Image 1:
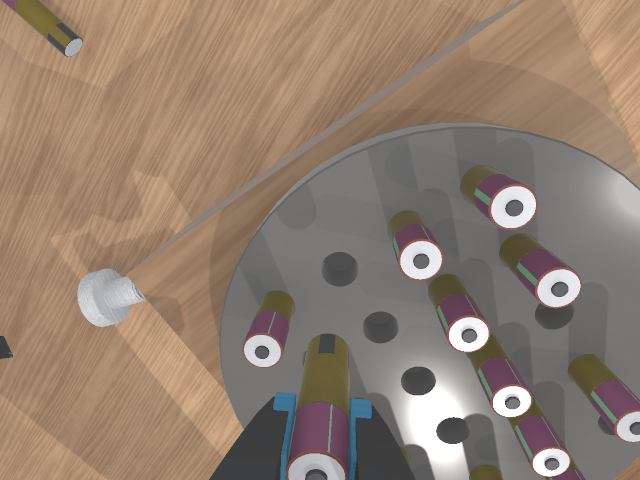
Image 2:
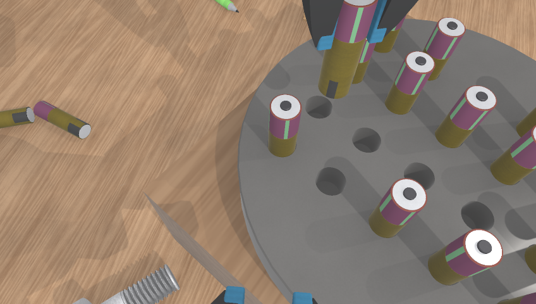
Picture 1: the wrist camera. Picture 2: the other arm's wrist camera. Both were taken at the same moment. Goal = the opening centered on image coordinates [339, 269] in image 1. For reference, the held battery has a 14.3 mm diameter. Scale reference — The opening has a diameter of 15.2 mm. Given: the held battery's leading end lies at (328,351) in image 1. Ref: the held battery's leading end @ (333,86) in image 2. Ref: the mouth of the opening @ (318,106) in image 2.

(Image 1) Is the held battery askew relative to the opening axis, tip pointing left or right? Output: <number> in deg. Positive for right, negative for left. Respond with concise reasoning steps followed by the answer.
Tip at (328,351)
30 mm back along its center line: (322,414)
If it were straight, that would be at (323,414)
The difference has a component of 0.8 px left
At about 3.72 px/mm, that's 0.8 / 3.72 = 0.2 mm
Its back end leans asin(0.2 / 30) = 0° that way
Answer: 0
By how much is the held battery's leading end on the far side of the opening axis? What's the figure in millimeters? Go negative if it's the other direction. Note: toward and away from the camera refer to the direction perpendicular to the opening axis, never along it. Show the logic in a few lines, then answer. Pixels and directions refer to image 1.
Image 1: tip at (328,351), opening at (339,269)
Image 2: tip at (333,86), opening at (318,106)
Let g be the gap along the axis, d the offset away from image 1's camera, and s the offset to the right in image 1
s ≈ -2.2 mm
In image 1 it looks 27.5 mm out along the axis: 0.38 g + 0.92 d + 0.02 s = 27.5
In image 2 it looks 10.3 mm out along the axis: 0.59 g - 0.72 d + 0.36 s = 10.3
Solving: g = 36.8 mm, d = 14.7 mm
Answer: 14.7
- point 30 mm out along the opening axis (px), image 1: (337,303)
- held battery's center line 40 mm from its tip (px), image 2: (352,15)
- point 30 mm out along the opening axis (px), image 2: (327,70)
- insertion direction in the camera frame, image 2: [-0.02, 0.49, 0.87]
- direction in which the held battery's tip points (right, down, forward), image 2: [-0.01, 0.49, 0.87]
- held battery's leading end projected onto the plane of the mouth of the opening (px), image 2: (322,130)
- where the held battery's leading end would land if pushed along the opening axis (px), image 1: (332,301)
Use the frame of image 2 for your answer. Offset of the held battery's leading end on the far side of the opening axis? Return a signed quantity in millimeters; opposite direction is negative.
-14.0
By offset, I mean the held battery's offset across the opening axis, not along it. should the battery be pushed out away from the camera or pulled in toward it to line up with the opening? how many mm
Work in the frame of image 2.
pushed out away from the camera, 14.0 mm
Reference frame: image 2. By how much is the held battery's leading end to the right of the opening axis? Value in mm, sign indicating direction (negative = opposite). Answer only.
4.8
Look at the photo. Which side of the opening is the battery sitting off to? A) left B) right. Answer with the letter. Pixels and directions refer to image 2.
B
